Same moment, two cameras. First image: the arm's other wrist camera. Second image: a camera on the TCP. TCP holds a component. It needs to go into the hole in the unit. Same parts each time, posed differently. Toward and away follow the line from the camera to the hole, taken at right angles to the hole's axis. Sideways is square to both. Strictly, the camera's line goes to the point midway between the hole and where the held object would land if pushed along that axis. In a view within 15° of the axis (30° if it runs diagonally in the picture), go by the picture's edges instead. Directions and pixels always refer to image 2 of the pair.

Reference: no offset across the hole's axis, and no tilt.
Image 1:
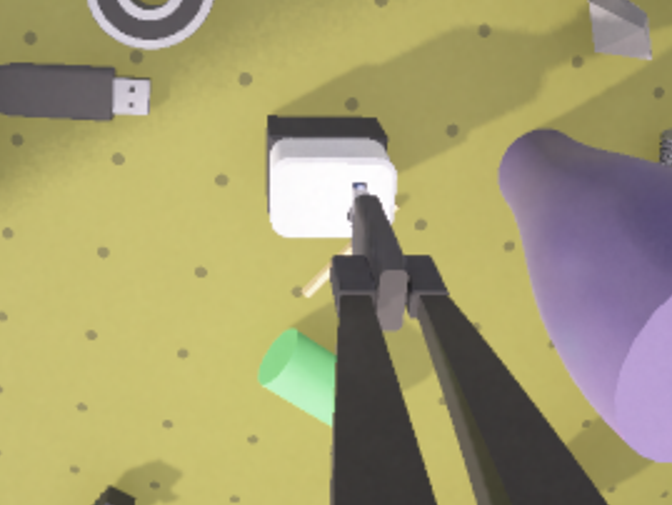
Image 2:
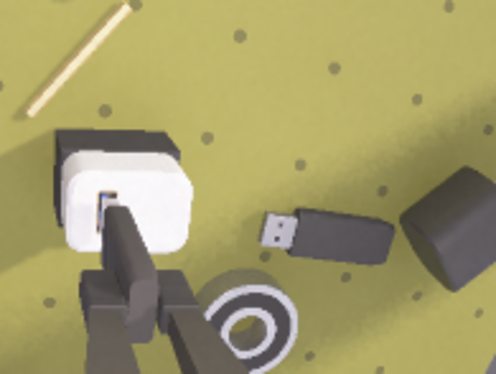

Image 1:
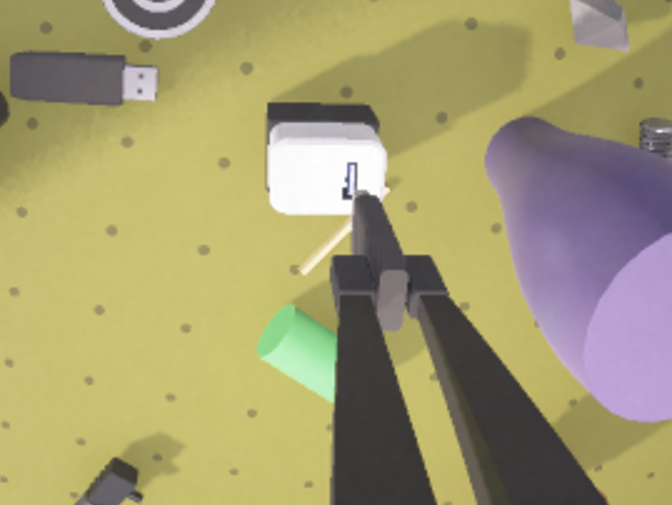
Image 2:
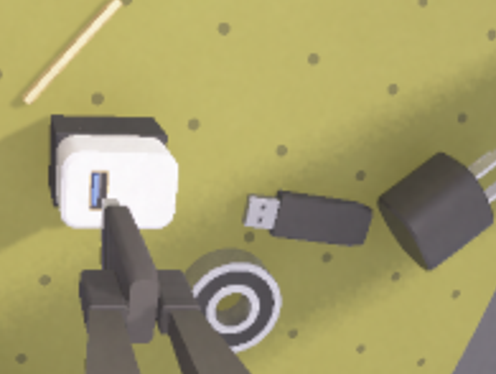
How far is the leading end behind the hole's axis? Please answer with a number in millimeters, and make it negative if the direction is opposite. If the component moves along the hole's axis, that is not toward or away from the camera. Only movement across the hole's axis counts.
0.0

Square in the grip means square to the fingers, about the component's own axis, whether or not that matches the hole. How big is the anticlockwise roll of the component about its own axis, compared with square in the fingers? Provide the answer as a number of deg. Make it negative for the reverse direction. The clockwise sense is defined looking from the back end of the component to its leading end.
0

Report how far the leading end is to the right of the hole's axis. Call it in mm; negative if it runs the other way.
-0.1

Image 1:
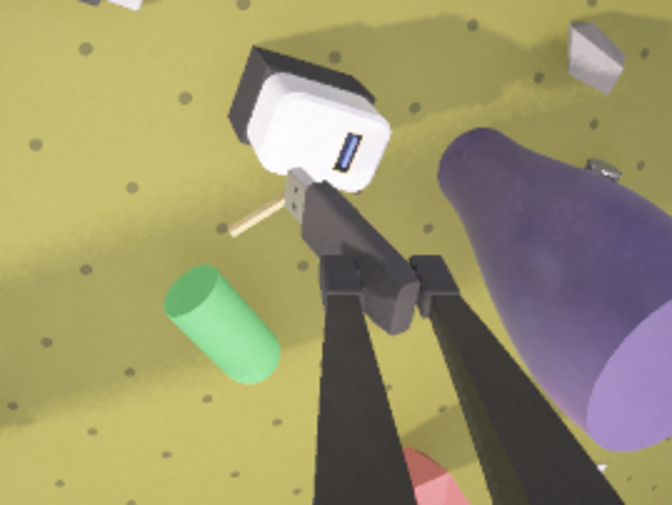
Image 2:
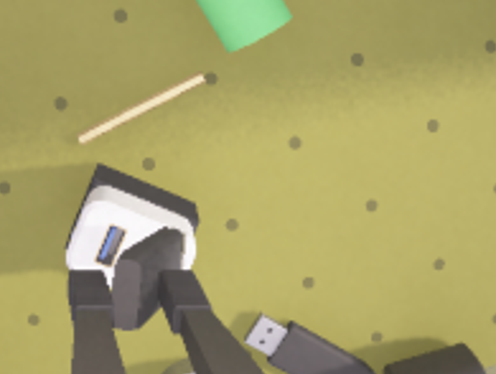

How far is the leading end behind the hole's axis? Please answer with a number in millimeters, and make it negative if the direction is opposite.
-2.2

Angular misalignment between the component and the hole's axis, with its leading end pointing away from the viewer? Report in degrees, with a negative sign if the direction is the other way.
8

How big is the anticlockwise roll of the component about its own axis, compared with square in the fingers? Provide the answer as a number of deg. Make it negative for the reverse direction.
-3

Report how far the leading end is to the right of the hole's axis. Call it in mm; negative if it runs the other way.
19.4

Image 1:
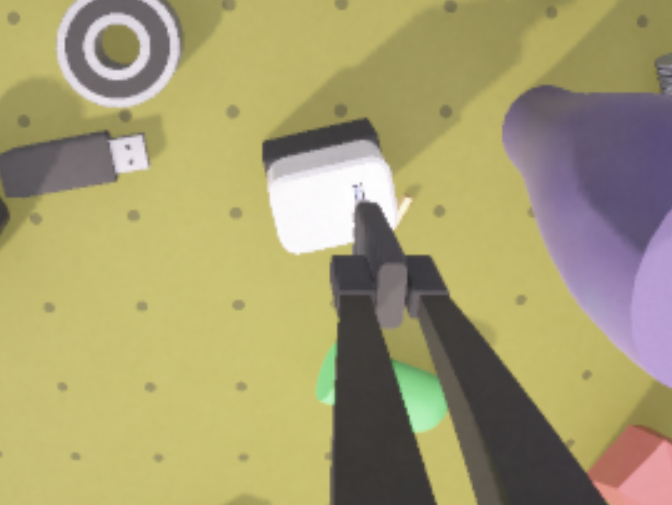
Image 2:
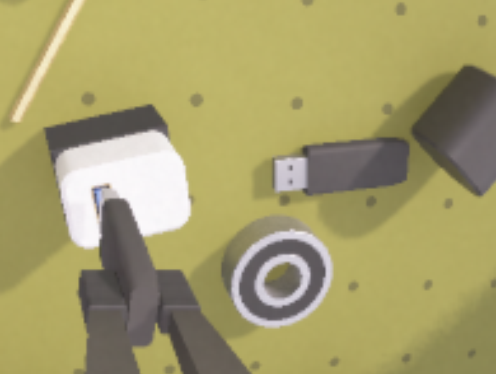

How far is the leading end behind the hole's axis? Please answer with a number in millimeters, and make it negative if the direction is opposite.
-2.0

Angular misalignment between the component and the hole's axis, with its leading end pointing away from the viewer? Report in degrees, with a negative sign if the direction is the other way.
-2

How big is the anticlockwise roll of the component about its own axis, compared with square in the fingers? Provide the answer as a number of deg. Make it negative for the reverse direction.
0

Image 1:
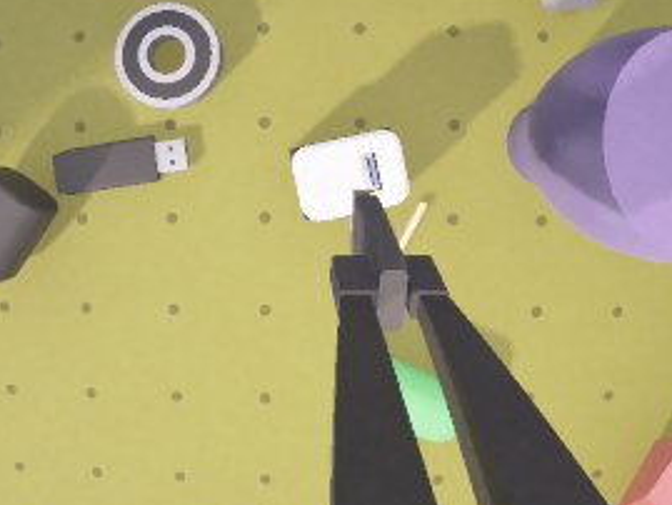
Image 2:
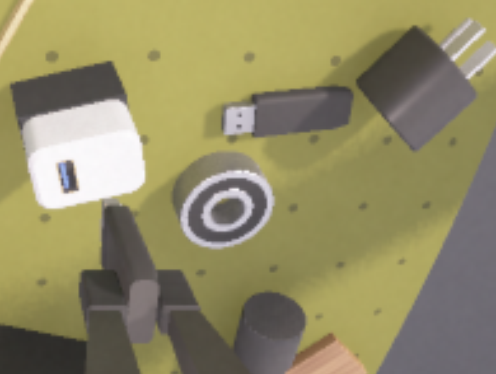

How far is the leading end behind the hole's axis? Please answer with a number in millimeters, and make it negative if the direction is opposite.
-7.0

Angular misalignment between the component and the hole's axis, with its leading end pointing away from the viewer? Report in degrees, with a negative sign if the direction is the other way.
18

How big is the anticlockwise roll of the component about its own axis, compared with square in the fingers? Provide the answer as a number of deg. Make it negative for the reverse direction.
0

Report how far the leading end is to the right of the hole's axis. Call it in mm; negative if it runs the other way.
8.5
